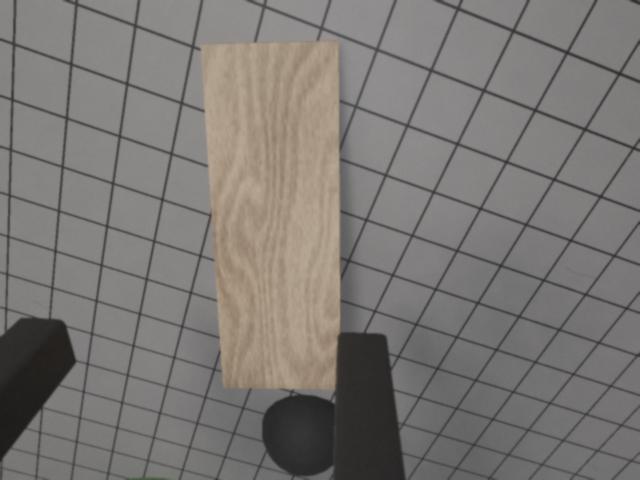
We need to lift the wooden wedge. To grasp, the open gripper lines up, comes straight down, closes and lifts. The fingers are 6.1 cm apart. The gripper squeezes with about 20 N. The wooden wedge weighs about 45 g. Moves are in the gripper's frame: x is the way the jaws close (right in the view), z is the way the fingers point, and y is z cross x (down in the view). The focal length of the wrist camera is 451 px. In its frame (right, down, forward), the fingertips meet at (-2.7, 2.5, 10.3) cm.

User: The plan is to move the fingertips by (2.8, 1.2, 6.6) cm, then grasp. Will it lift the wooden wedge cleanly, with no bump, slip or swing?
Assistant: No.
